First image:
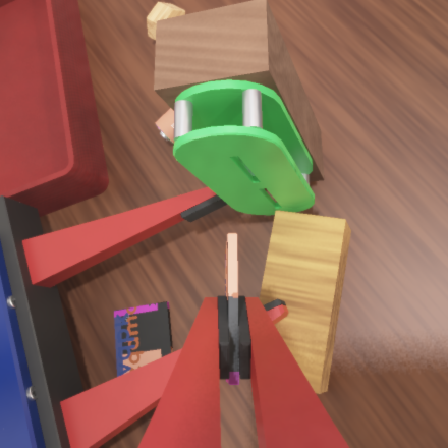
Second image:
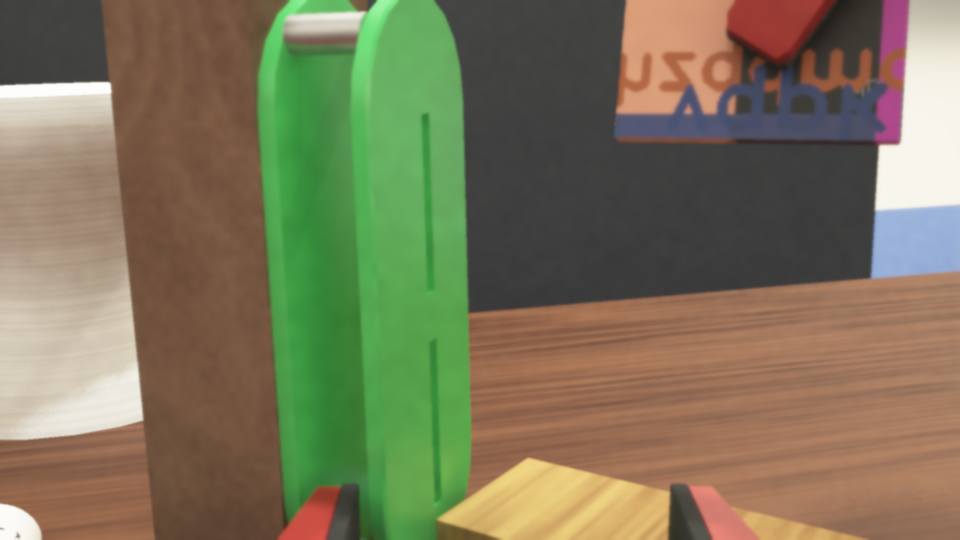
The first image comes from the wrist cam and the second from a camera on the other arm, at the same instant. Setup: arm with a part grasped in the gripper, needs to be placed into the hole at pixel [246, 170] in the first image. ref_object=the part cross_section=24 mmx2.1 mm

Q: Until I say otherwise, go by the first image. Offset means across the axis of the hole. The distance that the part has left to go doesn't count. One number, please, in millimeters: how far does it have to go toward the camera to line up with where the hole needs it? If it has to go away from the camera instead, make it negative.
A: -20.3 mm
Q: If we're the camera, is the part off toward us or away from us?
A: toward us
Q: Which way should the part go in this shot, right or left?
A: It should go right.
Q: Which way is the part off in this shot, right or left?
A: It's off to the left.
